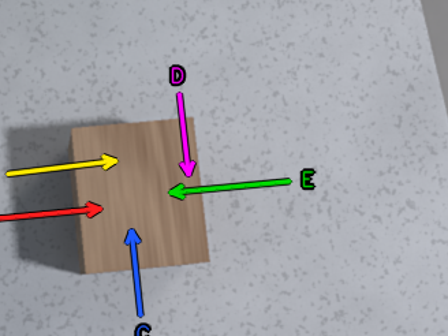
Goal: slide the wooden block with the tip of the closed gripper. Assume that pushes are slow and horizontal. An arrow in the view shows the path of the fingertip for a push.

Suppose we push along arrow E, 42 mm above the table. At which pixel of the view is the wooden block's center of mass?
(133, 201)

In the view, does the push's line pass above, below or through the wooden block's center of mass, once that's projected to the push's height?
Through it

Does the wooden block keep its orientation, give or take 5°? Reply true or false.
true
